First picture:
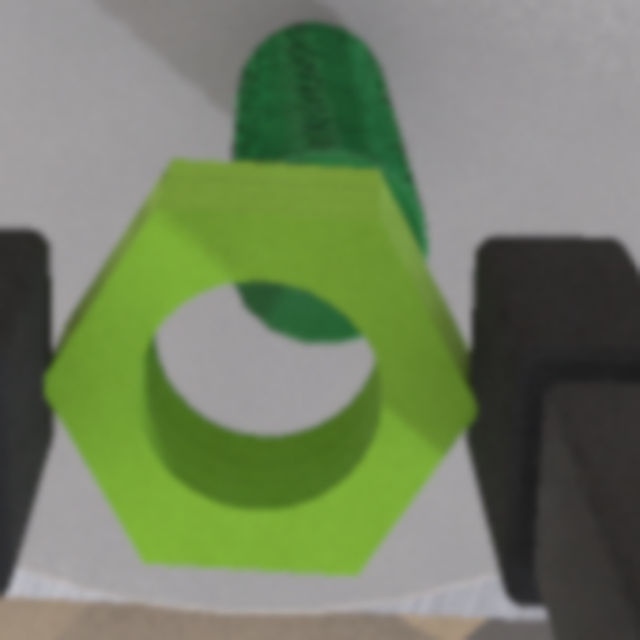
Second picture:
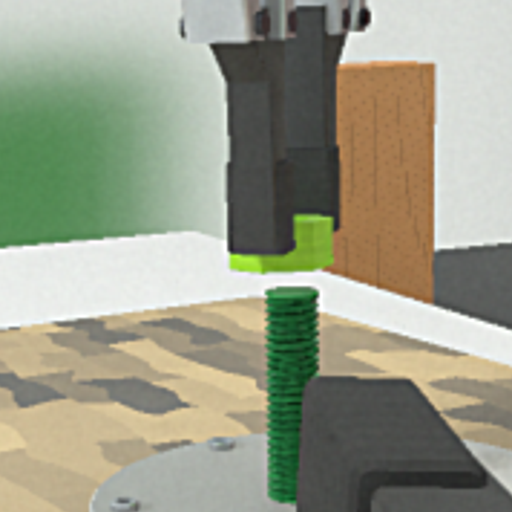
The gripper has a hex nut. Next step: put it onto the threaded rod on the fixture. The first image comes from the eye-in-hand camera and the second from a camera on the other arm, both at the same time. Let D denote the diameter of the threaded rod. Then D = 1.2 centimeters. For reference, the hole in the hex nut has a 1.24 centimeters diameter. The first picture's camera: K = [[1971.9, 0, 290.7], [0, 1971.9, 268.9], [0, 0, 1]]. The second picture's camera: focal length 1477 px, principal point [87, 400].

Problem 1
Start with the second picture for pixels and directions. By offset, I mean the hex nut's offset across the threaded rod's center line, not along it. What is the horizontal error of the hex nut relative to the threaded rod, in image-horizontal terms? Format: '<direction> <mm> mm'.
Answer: left 2.1 mm
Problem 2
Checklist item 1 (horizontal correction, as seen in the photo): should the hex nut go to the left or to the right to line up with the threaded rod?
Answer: Right
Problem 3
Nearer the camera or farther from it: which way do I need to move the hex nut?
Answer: Nearer the camera.
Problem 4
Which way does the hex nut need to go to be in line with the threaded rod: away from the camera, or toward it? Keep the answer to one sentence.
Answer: It needs to go toward the camera.
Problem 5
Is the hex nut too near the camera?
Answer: No
